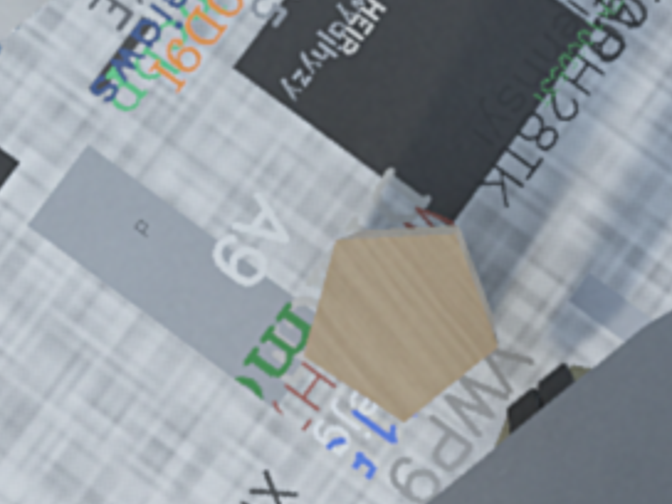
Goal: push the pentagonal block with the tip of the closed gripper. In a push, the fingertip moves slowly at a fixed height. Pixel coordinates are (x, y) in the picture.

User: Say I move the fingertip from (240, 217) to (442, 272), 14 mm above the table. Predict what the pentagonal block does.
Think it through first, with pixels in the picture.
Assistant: In the picture, it goes mostly right.
The center of mass is at (406, 306).
The push's line passes above the center of mass.
Pushing right, above the center of mass, turns it clockwise.
Answer: It slides, and turns clockwise by about 40° (seen from above).
